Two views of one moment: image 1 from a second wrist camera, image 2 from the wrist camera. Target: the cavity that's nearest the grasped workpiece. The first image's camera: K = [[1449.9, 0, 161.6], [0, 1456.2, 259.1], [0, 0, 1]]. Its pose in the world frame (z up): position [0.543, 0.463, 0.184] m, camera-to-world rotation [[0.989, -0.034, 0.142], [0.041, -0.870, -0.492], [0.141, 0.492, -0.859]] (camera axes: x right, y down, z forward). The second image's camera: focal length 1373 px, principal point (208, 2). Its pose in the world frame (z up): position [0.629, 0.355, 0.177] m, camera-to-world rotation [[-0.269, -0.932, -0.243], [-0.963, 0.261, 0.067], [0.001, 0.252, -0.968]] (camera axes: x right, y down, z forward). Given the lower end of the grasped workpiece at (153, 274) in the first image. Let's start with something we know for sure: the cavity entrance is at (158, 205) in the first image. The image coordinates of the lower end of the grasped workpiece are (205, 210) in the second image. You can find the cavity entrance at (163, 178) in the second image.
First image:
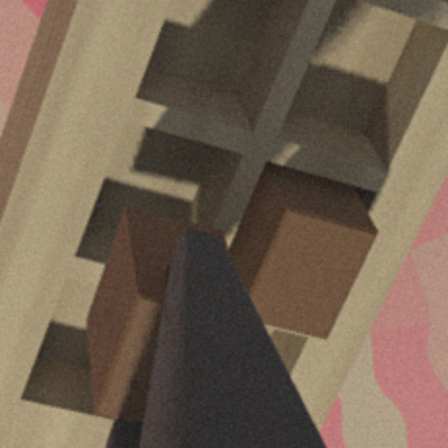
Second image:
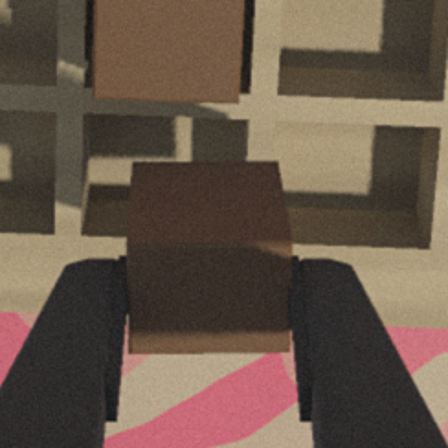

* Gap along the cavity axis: 9 mm
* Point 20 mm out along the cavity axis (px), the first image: (181, 285)
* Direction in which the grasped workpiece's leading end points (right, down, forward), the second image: [-0.02, -0.29, 0.96]
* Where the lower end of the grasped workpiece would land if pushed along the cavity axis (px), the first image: (144, 238)
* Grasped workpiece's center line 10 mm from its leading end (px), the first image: (160, 317)
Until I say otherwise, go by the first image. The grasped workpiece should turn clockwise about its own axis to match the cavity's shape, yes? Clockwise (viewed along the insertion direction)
Yes
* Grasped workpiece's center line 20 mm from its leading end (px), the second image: (209, 296)
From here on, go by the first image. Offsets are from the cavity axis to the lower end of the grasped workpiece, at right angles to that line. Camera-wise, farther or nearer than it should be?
Farther
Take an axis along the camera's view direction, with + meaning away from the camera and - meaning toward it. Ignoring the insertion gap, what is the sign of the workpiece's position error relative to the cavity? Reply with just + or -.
+
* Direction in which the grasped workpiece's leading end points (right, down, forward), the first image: [-0.09, -0.50, 0.86]
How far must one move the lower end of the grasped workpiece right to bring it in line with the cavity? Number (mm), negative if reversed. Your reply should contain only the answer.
3
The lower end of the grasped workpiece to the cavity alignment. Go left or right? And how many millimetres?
Right, 3 mm
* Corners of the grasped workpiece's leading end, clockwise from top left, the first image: (127, 208), (219, 230), (178, 335), (89, 316)
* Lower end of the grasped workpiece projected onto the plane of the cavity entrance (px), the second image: (205, 180)
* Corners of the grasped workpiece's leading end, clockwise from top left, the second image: (135, 163), (274, 162), (272, 256), (137, 257)
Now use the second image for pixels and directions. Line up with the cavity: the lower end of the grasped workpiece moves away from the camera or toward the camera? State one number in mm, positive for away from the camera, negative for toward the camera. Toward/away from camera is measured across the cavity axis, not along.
0
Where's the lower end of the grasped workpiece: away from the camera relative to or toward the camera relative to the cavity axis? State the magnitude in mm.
0 mm
